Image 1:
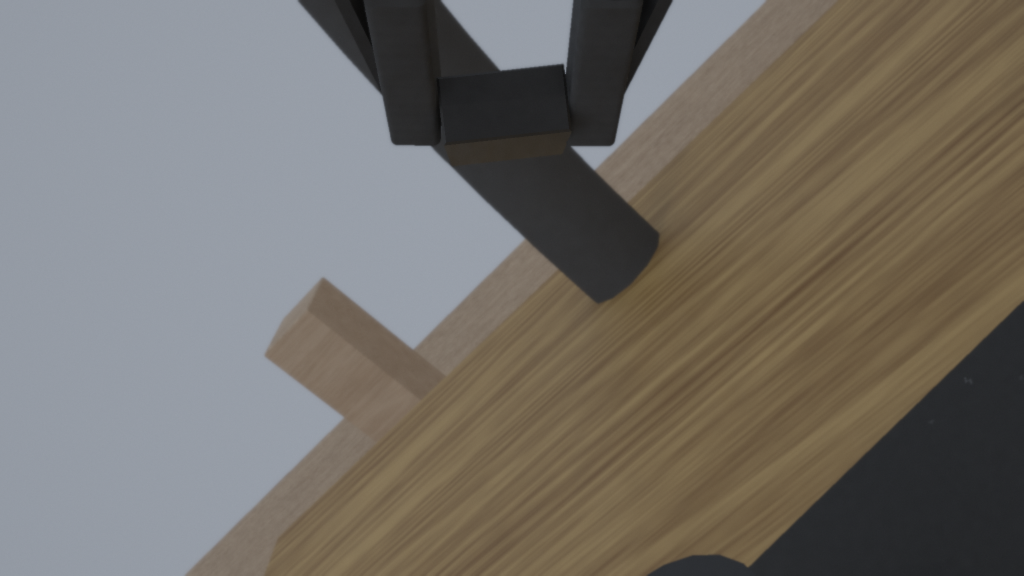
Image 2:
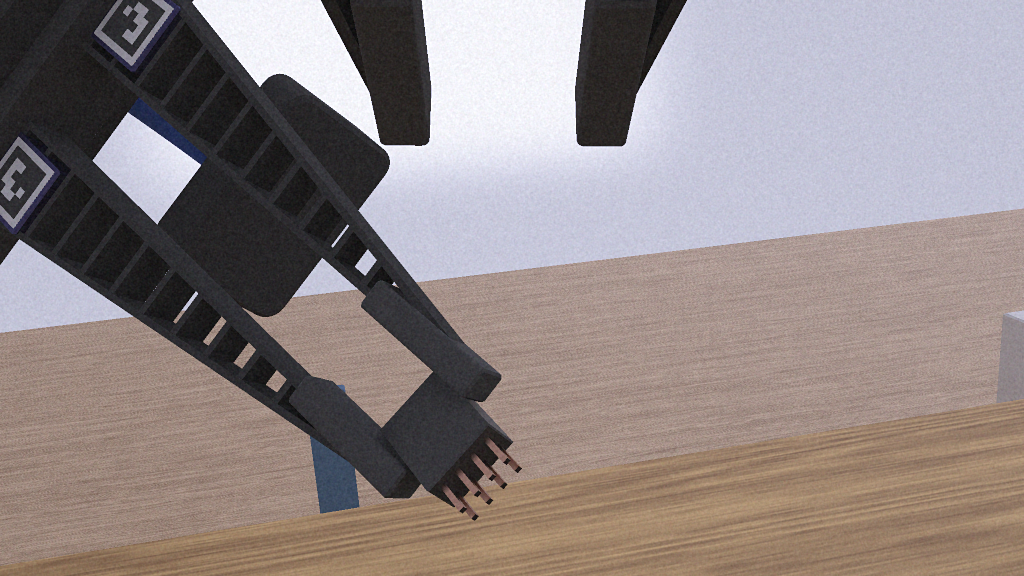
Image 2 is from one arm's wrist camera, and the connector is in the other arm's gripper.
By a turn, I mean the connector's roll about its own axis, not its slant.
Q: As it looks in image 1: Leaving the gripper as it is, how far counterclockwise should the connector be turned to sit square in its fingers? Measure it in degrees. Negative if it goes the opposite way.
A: -7

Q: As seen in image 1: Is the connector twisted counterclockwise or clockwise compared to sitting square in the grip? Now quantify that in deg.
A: 7 deg counterclockwise

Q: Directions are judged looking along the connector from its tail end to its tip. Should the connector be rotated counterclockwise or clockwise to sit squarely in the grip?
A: clockwise

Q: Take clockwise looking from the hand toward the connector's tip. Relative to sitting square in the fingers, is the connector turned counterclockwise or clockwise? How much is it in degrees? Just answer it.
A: 7 deg counterclockwise
